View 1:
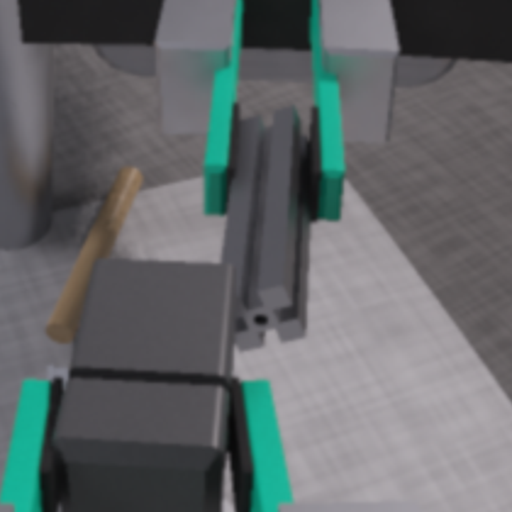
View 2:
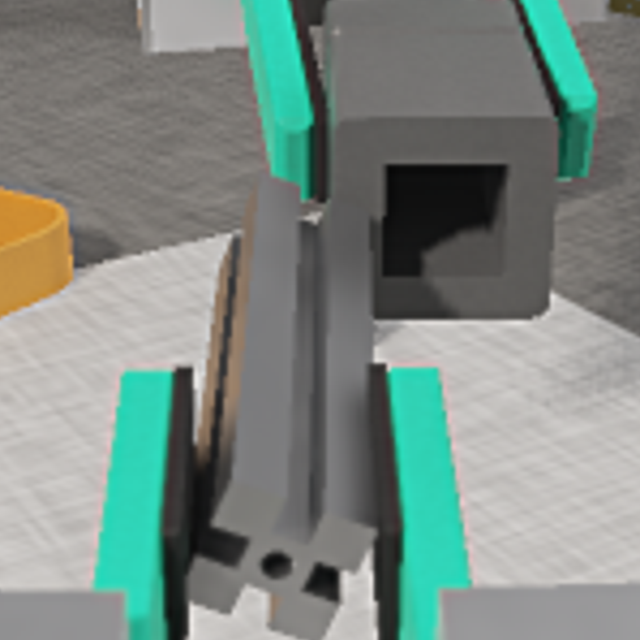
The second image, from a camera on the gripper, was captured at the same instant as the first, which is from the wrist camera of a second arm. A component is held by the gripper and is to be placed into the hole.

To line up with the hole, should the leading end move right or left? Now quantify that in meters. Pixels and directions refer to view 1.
Left, 0.0132 m
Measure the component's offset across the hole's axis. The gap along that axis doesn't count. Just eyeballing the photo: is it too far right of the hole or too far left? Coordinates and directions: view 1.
It's too far right.
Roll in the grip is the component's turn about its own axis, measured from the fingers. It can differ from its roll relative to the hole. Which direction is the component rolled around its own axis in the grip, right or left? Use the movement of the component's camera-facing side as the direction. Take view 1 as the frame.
Left
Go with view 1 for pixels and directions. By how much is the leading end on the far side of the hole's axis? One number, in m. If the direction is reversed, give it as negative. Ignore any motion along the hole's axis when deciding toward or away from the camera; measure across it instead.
0.0003
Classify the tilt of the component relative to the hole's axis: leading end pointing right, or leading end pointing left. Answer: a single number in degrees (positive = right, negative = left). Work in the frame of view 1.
-2
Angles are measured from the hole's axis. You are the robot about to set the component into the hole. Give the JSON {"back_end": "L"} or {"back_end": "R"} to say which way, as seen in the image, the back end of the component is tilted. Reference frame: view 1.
{"back_end": "R"}
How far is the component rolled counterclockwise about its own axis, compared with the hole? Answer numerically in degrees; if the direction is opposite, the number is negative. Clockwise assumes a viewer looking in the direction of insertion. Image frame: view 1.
-22
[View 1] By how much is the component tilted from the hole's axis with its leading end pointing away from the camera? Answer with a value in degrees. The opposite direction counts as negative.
0
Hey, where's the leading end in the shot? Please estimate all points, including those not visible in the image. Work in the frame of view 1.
(260, 319)
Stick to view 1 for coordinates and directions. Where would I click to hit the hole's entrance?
(165, 315)
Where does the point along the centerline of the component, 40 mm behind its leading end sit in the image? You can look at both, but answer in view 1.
(274, 162)
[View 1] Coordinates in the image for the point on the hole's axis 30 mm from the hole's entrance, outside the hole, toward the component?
(183, 191)
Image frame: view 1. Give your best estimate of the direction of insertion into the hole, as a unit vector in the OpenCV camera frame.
[-0.11, 0.64, -0.76]
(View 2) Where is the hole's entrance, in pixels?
(444, 221)
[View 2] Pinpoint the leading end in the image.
(293, 240)
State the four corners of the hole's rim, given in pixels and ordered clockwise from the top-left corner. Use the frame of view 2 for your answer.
(384, 164), (508, 163), (503, 276), (382, 277)
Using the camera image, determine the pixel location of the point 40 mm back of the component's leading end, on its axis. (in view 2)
(280, 494)
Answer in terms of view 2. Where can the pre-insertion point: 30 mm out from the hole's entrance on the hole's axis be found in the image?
(477, 396)
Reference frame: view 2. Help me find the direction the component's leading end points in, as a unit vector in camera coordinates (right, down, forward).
[0.03, -0.40, 0.91]
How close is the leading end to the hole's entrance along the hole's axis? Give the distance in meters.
0.0012 m
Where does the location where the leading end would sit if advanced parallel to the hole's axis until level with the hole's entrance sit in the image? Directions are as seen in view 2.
(293, 233)
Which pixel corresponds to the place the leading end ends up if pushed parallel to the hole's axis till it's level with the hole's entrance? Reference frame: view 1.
(260, 325)
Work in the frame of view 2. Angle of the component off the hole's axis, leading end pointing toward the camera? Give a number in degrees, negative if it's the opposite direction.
0
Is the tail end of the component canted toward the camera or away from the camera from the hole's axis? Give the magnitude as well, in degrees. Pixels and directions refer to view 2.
0°
